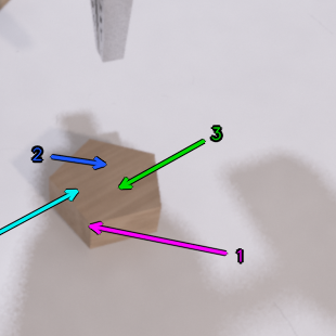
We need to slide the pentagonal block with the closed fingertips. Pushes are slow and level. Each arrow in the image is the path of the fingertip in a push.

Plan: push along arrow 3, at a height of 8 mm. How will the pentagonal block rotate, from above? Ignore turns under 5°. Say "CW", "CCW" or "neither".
neither
